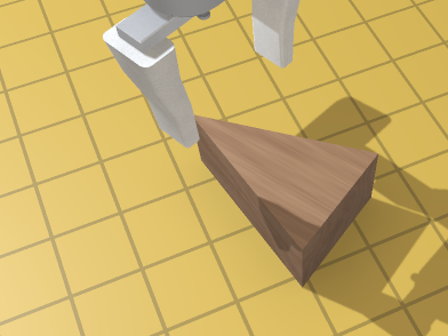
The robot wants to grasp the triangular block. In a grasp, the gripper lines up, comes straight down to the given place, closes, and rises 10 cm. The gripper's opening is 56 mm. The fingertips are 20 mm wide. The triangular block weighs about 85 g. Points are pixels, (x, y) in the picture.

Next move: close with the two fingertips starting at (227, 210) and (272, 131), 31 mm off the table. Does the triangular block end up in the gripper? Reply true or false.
true
